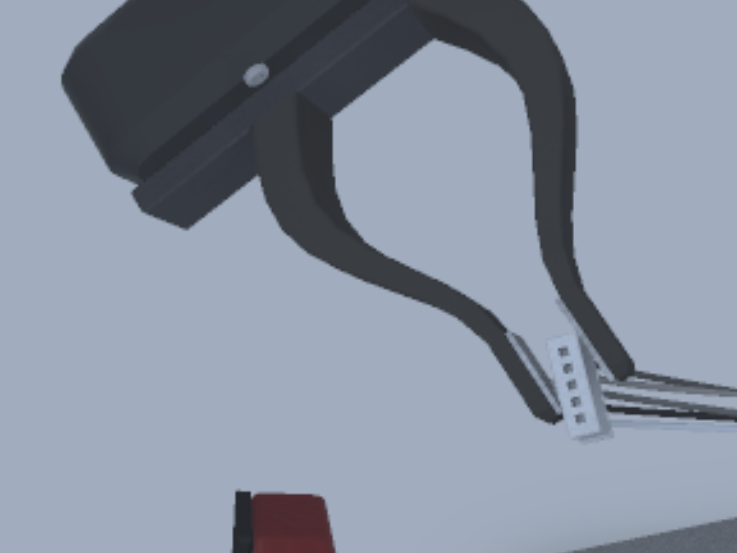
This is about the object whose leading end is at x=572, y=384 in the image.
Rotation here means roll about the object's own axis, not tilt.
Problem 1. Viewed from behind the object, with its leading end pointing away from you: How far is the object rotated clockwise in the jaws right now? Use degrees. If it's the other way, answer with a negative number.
-19
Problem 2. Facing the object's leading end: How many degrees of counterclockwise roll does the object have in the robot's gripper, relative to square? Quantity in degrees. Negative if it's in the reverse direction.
-19
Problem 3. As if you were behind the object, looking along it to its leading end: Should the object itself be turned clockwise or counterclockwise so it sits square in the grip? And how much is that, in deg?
Clockwise, 19 degrees
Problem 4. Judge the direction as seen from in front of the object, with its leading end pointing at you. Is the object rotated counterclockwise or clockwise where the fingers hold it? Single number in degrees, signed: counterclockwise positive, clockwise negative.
-19
